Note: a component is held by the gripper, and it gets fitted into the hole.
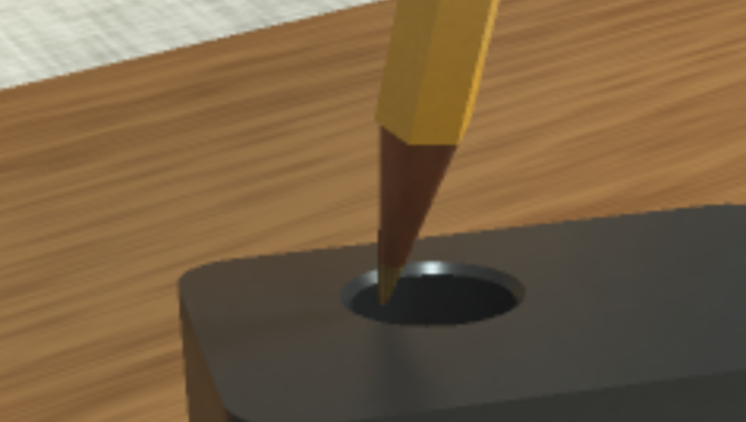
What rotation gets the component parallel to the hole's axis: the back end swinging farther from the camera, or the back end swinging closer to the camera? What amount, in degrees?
18 degrees farther
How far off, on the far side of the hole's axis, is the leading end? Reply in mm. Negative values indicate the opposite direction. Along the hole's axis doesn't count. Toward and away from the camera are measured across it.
-3.3
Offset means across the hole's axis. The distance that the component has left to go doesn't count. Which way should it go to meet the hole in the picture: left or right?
Right
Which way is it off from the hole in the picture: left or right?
Left
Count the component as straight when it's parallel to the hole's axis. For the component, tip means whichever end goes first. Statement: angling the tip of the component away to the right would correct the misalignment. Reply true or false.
true
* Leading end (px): [382, 301]
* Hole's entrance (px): [432, 292]
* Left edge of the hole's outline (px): [349, 294]
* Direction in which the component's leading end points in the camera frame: [-0.12, 0.78, 0.62]
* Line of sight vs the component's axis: 52 degrees
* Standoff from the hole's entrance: 0.5 mm
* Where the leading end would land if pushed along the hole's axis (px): [382, 307]
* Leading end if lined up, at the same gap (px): [432, 287]
